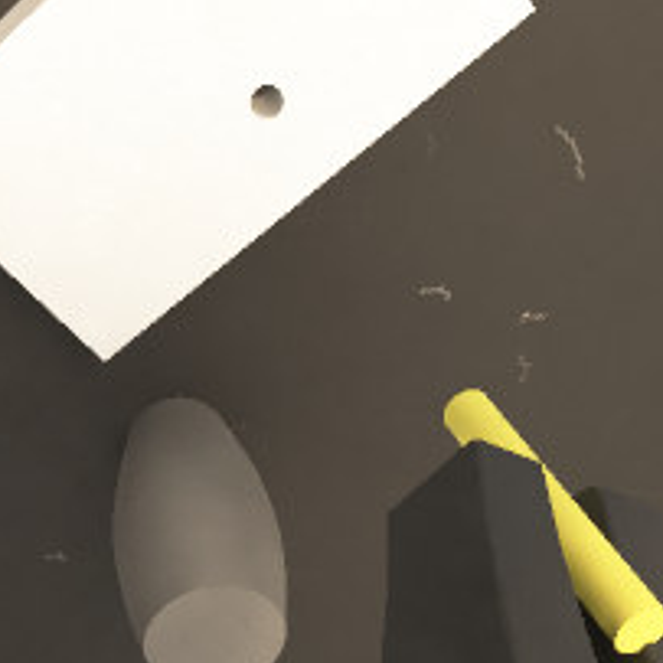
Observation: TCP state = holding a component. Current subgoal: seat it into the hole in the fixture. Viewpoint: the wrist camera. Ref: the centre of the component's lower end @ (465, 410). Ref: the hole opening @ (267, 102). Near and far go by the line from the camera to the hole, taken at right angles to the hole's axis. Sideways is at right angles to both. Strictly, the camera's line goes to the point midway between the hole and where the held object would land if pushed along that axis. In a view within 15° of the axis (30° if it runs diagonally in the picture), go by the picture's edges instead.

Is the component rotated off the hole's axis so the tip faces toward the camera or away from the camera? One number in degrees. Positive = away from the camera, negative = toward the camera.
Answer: -6
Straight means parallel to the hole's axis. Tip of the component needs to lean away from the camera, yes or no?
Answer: Yes
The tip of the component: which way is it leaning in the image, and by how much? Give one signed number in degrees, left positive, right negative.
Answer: 6°
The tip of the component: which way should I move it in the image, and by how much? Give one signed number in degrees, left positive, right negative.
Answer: -6°
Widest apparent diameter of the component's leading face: 49 px
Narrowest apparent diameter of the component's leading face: 35 px
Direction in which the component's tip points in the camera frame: [-0.33, -0.62, 0.71]
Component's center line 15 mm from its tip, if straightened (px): (523, 511)
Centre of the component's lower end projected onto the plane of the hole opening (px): (288, 100)
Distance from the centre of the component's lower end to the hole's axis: 3 mm
